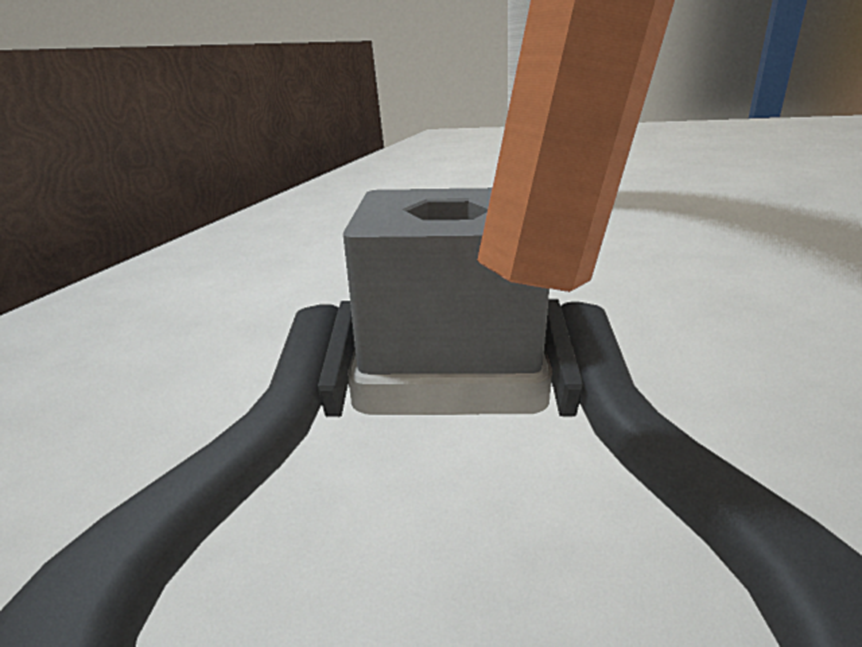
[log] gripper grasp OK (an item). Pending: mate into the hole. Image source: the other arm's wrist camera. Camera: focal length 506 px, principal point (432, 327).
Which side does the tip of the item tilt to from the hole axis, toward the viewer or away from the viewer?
toward
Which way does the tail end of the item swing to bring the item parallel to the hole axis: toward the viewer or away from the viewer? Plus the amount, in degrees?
toward, 6 degrees
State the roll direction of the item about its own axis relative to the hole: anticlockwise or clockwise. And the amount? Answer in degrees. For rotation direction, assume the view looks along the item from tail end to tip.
clockwise, 3 degrees
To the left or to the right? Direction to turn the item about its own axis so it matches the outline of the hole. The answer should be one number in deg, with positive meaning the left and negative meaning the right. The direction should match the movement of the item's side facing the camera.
-3
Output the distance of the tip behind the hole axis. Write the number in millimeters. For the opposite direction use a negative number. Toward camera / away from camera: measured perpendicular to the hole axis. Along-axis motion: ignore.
-26
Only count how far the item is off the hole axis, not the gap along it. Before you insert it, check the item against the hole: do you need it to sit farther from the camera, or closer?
Farther
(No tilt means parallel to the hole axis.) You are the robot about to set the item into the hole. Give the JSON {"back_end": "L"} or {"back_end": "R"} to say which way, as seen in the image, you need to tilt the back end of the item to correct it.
{"back_end": "L"}
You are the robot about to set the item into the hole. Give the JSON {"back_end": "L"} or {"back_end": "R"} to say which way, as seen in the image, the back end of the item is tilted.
{"back_end": "R"}
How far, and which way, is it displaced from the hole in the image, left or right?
10 mm right
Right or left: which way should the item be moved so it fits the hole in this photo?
left
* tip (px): (533, 272)
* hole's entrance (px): (448, 208)
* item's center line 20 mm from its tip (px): (593, 33)
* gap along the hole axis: 1 mm
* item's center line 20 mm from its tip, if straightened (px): (552, 27)
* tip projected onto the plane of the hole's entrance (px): (532, 283)
